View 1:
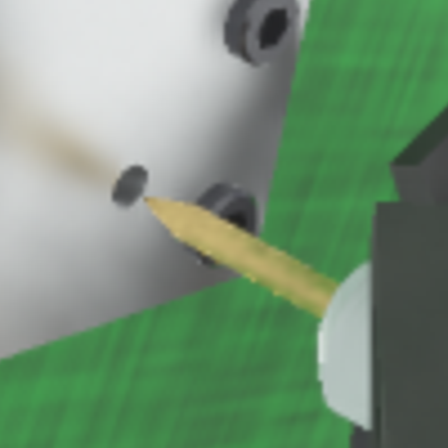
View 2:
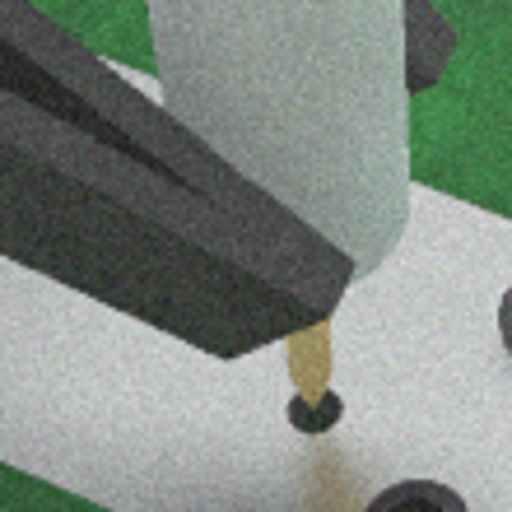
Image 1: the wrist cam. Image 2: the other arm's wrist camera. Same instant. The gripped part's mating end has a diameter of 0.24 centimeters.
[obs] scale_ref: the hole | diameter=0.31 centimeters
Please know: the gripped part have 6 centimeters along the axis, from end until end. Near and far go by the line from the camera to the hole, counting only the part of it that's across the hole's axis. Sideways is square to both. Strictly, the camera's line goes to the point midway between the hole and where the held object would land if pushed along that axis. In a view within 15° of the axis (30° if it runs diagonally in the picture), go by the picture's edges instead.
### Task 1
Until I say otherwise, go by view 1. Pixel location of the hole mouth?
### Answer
(129, 186)
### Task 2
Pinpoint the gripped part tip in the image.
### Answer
(145, 198)
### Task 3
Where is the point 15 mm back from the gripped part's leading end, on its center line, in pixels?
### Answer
(324, 297)
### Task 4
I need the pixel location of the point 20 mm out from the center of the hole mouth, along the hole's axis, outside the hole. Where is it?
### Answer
(358, 323)
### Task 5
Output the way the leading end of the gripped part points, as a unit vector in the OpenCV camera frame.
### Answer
[-0.79, -0.35, 0.50]
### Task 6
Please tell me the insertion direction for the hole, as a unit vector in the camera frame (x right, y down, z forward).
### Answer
[-0.75, -0.35, 0.55]
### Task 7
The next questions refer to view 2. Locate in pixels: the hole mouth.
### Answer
(314, 409)
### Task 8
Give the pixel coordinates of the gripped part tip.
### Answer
(314, 405)
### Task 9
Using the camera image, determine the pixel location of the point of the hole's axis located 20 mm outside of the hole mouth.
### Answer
(274, 191)
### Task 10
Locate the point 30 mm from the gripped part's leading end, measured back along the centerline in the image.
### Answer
(283, 75)
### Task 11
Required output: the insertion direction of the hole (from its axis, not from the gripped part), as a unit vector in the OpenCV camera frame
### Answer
[-0.02, 0.64, 0.77]
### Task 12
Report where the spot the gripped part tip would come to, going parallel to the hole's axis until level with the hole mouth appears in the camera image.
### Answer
(316, 417)
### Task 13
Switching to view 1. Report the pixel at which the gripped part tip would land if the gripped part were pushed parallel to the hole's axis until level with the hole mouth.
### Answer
(132, 191)
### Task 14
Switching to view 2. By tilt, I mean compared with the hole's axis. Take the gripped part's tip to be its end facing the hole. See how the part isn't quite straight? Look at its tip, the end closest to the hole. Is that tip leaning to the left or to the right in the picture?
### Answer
Left
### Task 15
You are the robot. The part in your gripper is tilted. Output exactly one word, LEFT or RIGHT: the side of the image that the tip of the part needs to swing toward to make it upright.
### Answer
RIGHT
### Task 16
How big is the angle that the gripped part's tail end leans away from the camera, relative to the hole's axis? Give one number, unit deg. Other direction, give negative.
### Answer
-2.8
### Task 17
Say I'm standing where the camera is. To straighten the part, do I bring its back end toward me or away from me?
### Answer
Away
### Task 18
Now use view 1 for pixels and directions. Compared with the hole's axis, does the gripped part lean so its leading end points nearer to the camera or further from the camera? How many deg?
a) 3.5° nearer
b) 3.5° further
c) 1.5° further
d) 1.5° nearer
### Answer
a
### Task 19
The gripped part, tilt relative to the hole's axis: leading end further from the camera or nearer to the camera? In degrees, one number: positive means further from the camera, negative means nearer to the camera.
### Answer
-3.5
